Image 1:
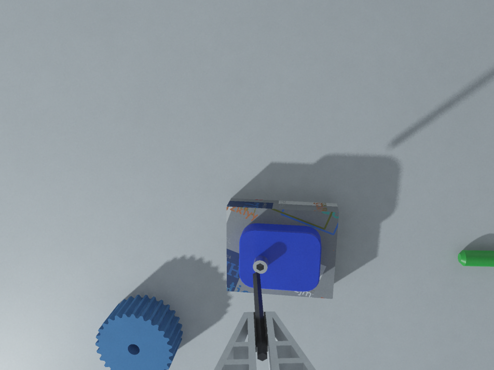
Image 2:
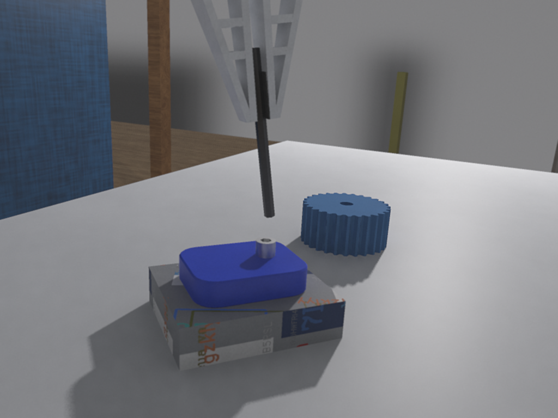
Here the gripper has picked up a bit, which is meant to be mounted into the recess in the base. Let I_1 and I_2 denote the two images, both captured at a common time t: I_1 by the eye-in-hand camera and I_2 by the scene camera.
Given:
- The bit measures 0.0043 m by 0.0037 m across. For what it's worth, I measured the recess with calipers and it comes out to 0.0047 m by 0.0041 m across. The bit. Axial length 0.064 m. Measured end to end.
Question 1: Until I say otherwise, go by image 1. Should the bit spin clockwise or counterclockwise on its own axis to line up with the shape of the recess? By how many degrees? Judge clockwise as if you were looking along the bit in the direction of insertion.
Can't tell exactly from this view: somewhere between 5° clockwise and 28° counterclockwise. A closer look or another angle would help.
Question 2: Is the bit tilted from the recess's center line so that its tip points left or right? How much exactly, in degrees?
left, 8°
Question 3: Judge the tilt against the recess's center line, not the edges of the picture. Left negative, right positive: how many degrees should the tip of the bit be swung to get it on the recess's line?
8°
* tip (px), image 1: (256, 275)
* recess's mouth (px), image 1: (260, 267)
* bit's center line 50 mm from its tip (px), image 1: (260, 334)
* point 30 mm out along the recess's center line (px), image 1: (253, 295)
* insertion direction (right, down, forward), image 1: [0.13, -0.27, 0.95]
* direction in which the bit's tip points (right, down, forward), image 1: [-0.01, -0.28, 0.96]
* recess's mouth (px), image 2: (265, 240)
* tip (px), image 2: (269, 216)
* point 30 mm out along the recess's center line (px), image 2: (269, 166)
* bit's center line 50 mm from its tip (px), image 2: (257, 86)
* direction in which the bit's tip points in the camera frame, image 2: [0.08, 0.94, 0.33]
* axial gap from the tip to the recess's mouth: 10 mm
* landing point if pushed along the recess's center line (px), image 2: (268, 240)
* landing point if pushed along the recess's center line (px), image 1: (258, 266)
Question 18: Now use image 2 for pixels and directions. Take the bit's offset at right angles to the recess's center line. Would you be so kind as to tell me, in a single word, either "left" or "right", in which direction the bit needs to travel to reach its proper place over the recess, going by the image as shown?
left
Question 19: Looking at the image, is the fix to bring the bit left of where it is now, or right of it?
The fix is to bring it left.
